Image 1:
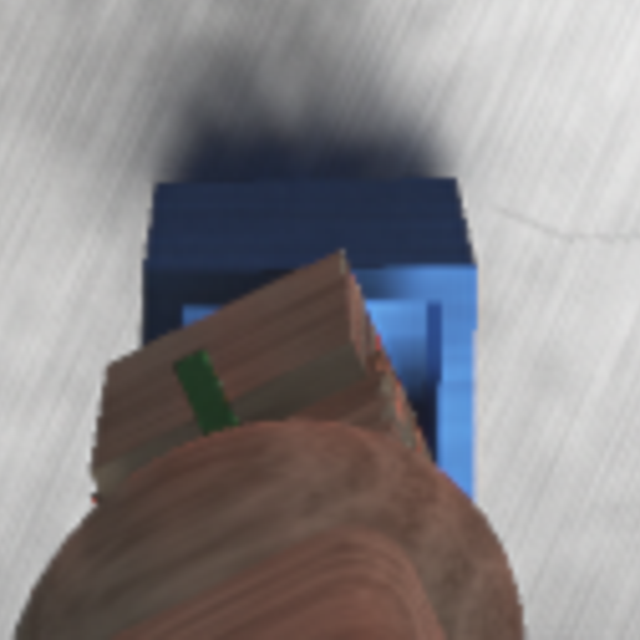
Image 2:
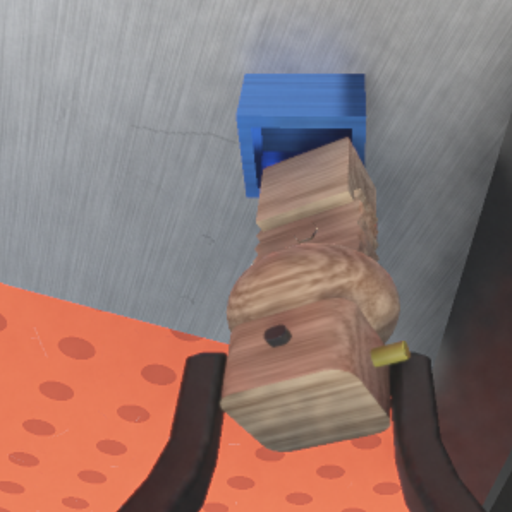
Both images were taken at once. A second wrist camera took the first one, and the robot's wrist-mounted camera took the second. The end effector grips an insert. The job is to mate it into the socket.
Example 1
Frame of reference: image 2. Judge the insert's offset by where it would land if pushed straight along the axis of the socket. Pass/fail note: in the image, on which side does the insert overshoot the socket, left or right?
Right
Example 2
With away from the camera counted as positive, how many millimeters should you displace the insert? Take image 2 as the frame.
-2 mm
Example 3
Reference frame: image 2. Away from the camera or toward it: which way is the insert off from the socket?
away
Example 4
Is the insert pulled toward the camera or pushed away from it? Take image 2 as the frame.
pushed
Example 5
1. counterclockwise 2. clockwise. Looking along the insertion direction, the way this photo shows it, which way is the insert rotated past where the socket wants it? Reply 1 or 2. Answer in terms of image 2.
1
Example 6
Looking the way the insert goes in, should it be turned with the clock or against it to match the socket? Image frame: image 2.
With it
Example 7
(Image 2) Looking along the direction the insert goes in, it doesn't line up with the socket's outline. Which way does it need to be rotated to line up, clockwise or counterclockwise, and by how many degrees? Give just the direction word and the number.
clockwise 25
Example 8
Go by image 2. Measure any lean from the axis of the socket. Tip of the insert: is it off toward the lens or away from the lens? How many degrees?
Toward the lens, 3°
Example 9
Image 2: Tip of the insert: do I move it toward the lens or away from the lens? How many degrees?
Away from the lens, 3°
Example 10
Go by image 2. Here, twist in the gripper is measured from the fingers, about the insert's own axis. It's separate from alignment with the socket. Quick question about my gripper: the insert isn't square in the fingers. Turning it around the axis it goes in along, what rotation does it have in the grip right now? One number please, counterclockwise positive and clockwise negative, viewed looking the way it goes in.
25°
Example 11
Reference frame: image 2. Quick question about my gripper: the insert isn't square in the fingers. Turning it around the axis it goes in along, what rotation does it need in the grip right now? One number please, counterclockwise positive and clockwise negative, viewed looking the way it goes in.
-25°
